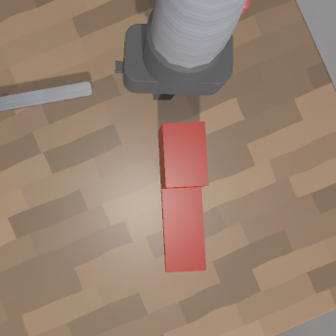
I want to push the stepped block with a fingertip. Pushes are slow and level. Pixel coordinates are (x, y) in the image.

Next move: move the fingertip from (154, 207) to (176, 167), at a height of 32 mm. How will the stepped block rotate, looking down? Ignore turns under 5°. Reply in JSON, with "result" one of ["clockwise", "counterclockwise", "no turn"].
{"result": "clockwise"}
